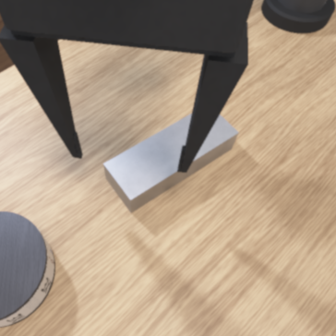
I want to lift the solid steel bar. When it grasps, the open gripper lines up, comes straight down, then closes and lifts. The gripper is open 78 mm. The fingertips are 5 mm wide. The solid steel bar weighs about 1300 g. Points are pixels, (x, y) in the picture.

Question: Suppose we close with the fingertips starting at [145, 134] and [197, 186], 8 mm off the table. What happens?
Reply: It's held firmly, and lifts cleanly.
